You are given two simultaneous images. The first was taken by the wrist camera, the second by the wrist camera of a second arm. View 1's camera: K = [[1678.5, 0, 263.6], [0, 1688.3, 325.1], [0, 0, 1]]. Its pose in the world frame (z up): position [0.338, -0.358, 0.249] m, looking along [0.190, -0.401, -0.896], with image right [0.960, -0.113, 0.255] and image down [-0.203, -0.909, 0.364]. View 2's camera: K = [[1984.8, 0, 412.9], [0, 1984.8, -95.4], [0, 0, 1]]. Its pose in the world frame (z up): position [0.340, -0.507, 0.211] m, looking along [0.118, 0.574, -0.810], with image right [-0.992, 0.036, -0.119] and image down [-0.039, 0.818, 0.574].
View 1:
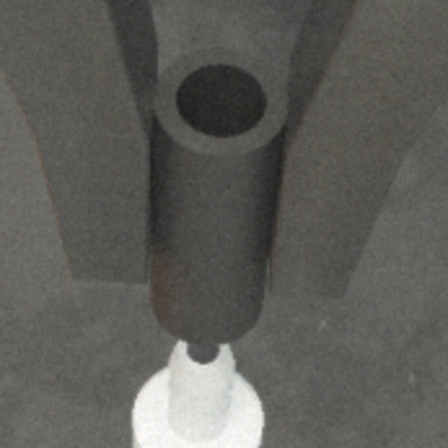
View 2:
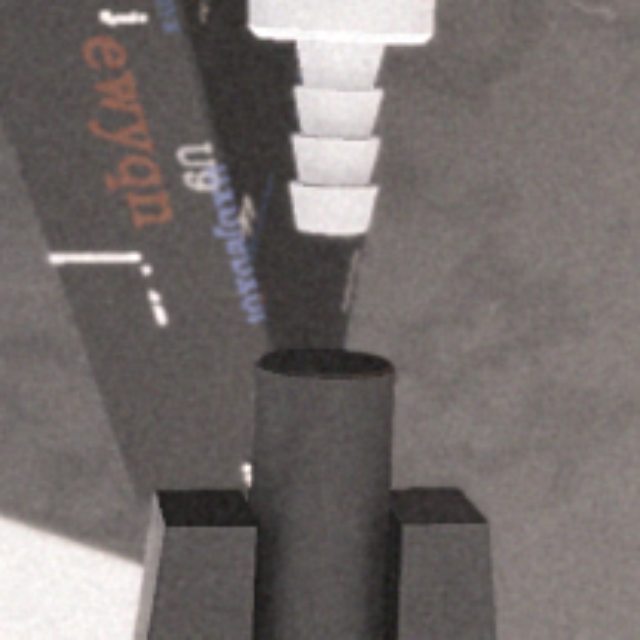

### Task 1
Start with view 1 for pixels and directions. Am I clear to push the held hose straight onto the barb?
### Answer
Yes. It's lined up and straight, so push it straight on.
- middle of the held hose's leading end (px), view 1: [206, 299]
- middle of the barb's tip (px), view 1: [203, 349]
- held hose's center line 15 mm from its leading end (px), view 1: [214, 194]
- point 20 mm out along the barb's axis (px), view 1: [212, 219]
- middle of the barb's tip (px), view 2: [331, 229]
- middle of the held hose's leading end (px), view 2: [325, 360]
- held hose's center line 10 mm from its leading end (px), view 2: [318, 517]
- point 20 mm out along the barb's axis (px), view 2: [317, 542]
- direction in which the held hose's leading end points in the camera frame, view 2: [0.04, -1.00, 0.04]
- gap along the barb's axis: 8 mm
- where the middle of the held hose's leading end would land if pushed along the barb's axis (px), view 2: [331, 229]
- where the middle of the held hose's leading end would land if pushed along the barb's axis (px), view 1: [203, 349]
